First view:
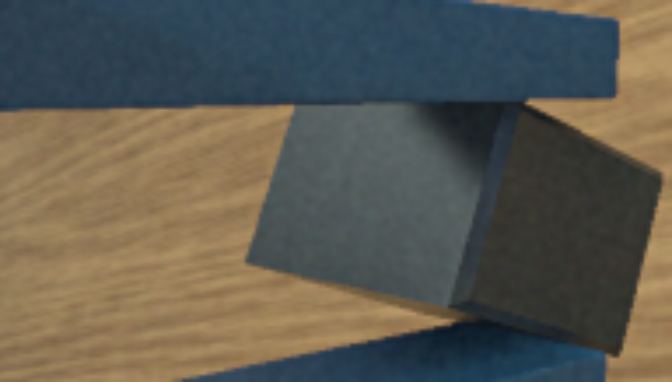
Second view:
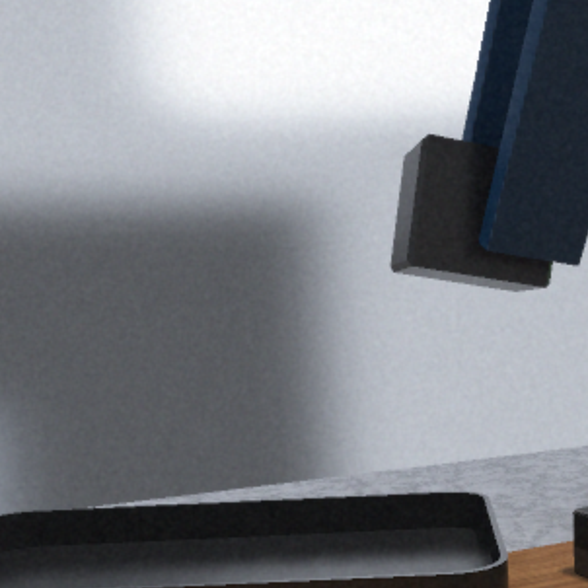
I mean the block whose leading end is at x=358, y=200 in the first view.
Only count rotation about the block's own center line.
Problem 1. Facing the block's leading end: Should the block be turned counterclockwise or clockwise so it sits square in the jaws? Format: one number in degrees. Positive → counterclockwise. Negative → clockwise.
-19.3
